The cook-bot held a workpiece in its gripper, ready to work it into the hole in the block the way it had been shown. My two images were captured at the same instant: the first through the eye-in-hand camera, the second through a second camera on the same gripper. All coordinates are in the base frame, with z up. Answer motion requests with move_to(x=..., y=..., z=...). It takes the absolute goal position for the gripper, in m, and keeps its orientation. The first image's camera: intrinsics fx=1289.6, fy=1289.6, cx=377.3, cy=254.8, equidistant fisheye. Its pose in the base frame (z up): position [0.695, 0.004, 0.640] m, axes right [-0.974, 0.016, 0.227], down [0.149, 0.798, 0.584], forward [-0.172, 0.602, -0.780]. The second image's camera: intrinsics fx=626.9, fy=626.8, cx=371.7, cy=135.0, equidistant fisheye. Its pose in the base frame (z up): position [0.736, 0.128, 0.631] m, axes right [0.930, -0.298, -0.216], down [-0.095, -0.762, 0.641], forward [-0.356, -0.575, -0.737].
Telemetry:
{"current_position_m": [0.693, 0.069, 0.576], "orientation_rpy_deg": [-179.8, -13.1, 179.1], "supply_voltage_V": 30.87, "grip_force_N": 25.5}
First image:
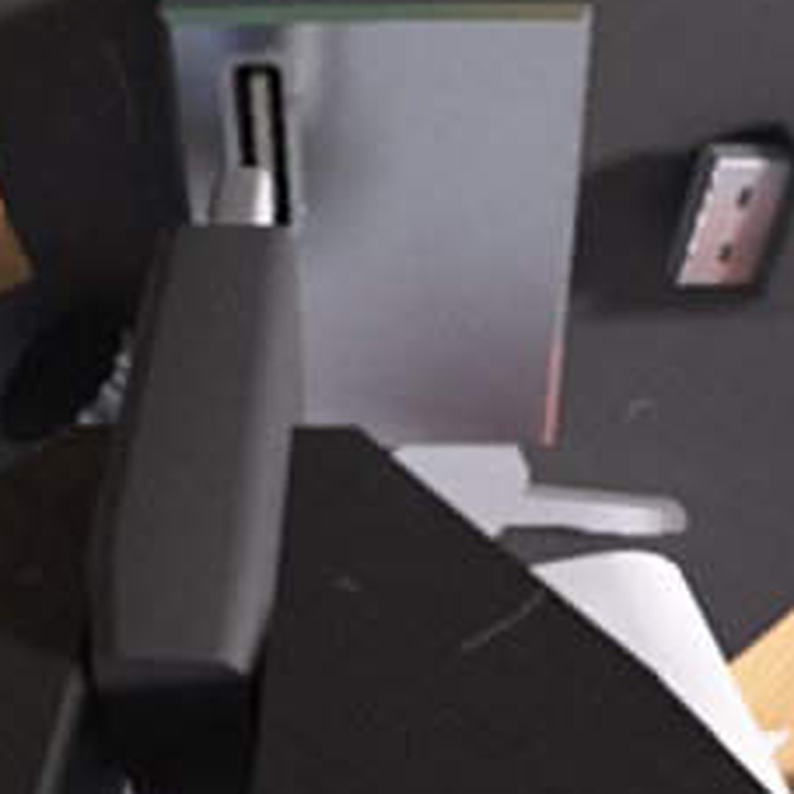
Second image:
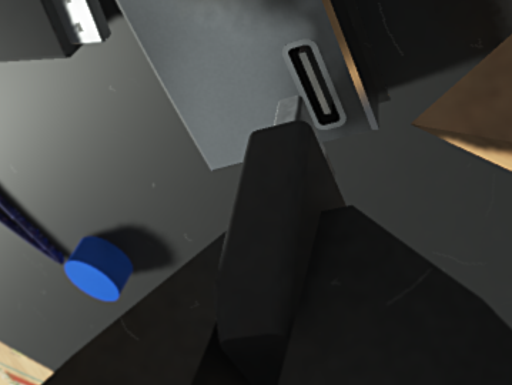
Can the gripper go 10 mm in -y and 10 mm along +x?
move_to(x=0.703, y=0.059, z=0.576)
